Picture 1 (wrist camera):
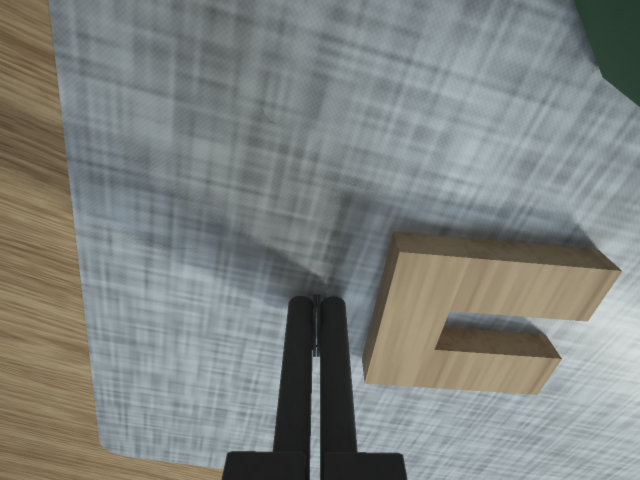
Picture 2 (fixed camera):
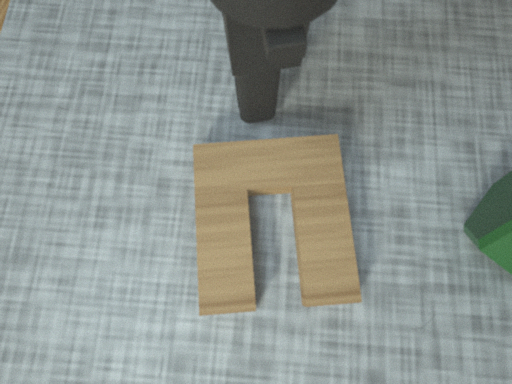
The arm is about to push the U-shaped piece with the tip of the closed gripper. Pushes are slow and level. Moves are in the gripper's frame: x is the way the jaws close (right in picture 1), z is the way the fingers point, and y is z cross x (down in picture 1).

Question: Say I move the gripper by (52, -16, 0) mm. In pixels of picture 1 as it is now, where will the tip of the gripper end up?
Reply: (445, 284)

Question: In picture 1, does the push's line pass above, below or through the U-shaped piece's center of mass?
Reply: Above it

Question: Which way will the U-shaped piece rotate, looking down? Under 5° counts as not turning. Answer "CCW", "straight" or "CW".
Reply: CW
